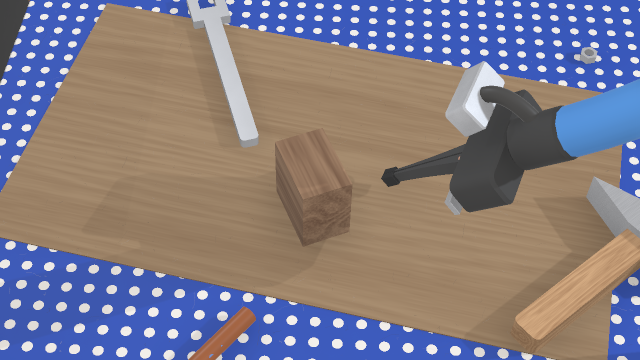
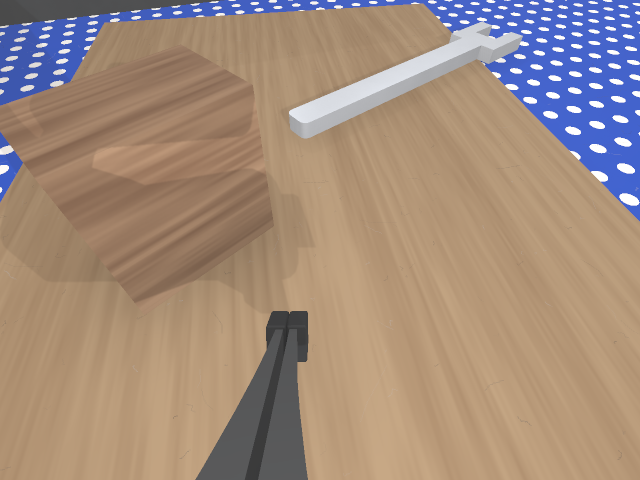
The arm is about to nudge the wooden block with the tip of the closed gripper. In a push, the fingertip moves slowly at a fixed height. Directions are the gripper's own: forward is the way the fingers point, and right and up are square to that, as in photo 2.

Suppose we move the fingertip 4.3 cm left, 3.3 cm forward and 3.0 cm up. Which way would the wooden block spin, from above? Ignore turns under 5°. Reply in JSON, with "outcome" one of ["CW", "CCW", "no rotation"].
{"outcome": "no rotation"}

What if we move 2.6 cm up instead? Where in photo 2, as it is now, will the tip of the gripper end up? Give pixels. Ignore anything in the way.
[288, 254]

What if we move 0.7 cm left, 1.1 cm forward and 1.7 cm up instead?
[273, 273]

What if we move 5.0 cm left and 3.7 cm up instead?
[137, 225]
